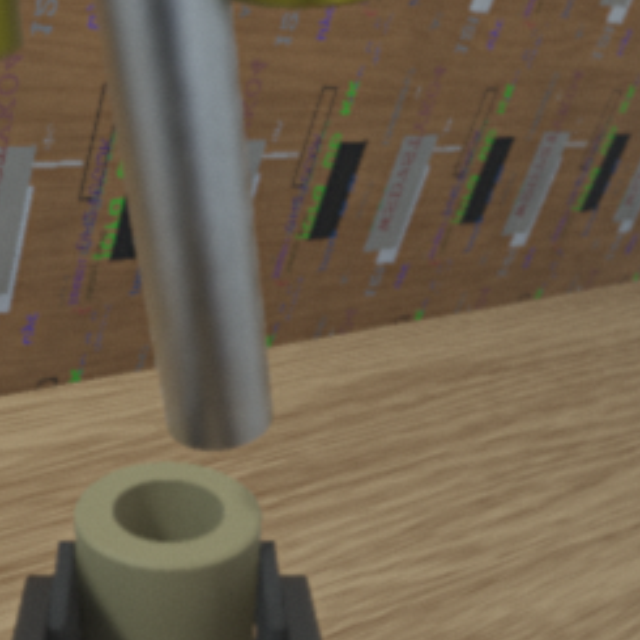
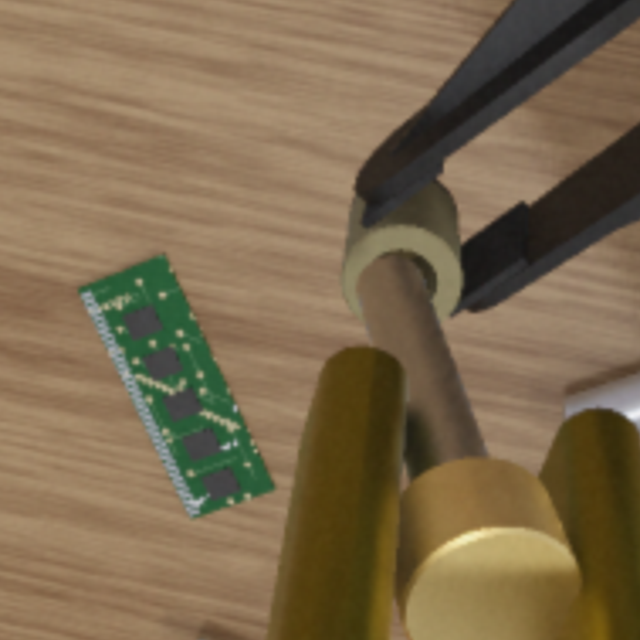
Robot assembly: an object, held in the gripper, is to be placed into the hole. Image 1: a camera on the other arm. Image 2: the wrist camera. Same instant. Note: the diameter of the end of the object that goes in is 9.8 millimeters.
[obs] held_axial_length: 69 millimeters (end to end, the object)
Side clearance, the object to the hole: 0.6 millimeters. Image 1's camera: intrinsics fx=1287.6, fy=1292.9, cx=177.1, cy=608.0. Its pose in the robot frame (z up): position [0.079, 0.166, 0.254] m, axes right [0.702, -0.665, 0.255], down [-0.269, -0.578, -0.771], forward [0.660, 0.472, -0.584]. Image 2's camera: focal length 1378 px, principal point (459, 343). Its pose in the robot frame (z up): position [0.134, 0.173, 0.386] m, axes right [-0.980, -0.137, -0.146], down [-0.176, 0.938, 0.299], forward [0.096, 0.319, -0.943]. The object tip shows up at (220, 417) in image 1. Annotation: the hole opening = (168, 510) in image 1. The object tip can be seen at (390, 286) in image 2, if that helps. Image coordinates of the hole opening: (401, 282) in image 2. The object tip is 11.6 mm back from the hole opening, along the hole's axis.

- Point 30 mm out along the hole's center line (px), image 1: (174, 211)
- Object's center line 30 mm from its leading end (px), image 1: (174, 93)
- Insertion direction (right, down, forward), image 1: [-0.02, 0.78, 0.62]
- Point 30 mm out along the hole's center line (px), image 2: (397, 378)
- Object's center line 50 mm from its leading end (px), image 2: (457, 495)
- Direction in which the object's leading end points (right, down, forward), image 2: [-0.19, -0.50, 0.84]
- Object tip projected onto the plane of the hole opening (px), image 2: (392, 253)
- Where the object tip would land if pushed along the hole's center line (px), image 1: (215, 522)
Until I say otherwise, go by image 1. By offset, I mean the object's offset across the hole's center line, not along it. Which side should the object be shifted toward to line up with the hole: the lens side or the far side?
the far side
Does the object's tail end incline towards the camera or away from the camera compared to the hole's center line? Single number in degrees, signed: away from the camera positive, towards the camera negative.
-6
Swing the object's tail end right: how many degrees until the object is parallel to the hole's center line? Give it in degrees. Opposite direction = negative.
9
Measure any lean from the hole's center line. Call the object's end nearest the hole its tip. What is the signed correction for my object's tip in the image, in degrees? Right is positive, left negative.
-9°
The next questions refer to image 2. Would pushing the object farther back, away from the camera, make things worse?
No
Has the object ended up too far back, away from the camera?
No
